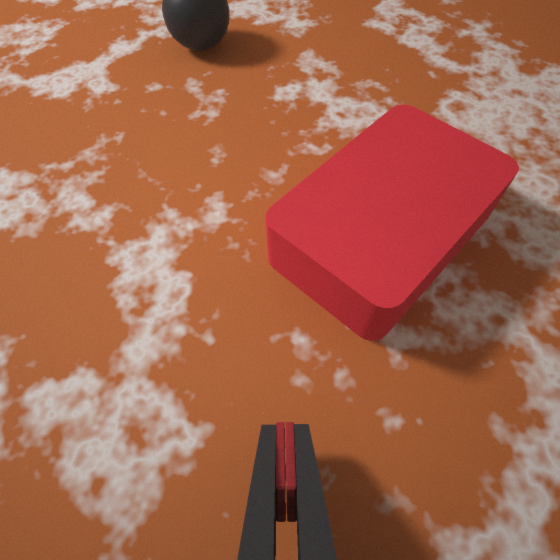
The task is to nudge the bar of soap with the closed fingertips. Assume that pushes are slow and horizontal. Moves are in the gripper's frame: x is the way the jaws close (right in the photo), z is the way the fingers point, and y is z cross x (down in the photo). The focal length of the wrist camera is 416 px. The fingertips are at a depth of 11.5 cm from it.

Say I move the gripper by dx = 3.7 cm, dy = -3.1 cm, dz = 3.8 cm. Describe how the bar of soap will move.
It slides, and turns counterclockwise by about 10° (seen from above).
